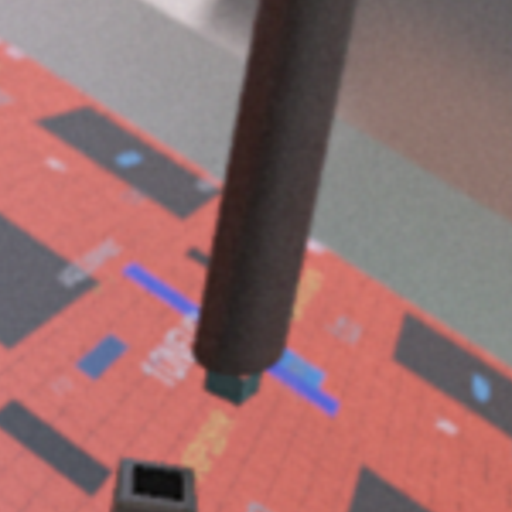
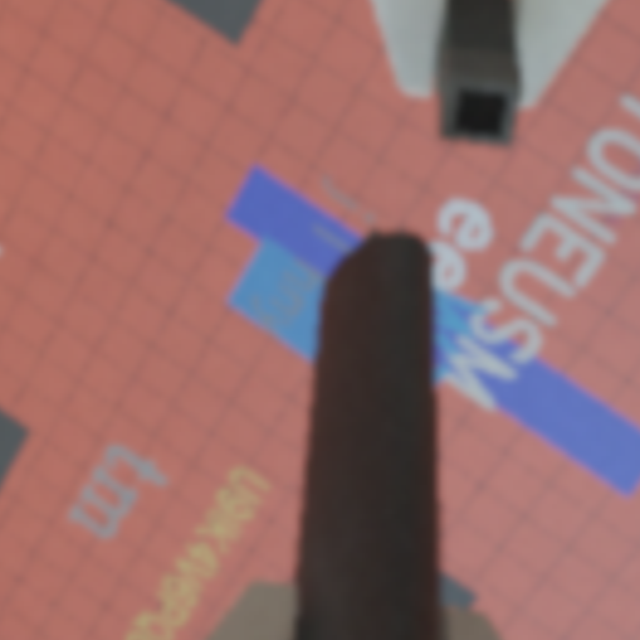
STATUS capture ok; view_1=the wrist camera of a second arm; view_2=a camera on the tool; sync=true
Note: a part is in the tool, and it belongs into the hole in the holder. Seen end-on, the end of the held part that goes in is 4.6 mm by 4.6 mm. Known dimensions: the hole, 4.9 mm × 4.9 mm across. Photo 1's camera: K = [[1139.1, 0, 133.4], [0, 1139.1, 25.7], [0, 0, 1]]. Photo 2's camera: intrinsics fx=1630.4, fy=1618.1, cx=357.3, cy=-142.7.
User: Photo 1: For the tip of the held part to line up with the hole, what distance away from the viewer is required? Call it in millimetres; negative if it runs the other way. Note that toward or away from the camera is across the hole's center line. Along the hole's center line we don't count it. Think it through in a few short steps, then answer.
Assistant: Photo 1: tip at (230, 391), hole at (158, 482)
Photo 2: tip at (377, 252), hole at (480, 113)
Let g be the gap along the axis, d the offset away from photo 1's camera, and s the offset to the right in photo 1
s ≈ 5.3 mm
In photo 1 it looks 10.4 mm out along the axis: 0.84 g + 0.55 d - 0.02 s = 10.4
In photo 2 it looks 13.0 mm out along the axis: 0.48 g + 0.82 d - 0.32 s = 13.0
Solving: g = 1.3 mm, d = 17.2 mm
Final answer: -17.2

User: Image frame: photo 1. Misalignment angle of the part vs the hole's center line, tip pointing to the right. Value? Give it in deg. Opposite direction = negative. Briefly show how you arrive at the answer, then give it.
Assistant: Tip at (230, 391)
30 mm back along its center line: (283, 126)
If it were straight, that would be at (283, 126)
The difference has a component of 0.0 px to the left
At about 9.92 px/mm, that's 0.0 / 9.92 = 0.0 mm
Its rear end leans asin(0.0 / 30) = 0° that way
Final answer: 0

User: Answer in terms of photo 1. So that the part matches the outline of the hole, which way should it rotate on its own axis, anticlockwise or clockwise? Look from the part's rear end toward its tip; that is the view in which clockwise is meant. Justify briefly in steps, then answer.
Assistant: Across its tip, its midline runs from (212, 383) to (249, 400)
Matched to the hole, that would run from (209, 388) to (251, 395)
So it's rolled about 33° clockwise
Final answer: Anticlockwise
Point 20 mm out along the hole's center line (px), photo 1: (195, 285)
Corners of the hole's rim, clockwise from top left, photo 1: (132, 463), (183, 471), (184, 502), (131, 494)
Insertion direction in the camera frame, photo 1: [-0.16, 0.97, 0.20]
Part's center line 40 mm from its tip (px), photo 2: (367, 548)
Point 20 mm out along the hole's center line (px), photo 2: (489, 226)
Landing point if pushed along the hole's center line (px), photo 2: (378, 245)
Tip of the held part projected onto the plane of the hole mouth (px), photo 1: (228, 403)

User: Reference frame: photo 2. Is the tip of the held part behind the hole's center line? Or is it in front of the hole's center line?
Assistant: Behind

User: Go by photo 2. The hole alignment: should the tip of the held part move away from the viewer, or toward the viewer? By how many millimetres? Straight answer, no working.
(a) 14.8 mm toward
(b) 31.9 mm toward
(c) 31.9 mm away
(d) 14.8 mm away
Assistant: a
